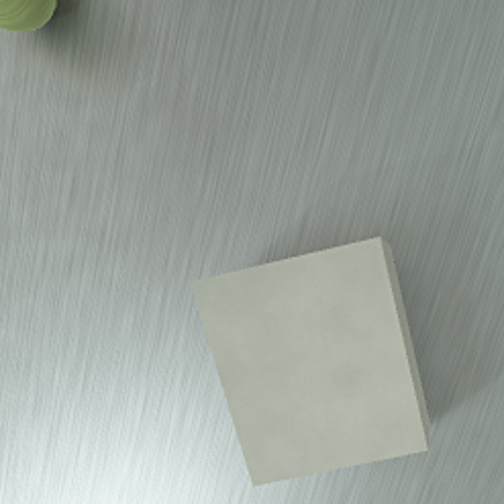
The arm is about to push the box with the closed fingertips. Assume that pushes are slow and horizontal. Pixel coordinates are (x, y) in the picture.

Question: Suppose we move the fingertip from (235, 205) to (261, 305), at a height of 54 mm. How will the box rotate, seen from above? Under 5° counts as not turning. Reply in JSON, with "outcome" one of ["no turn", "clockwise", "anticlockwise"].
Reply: {"outcome": "anticlockwise"}
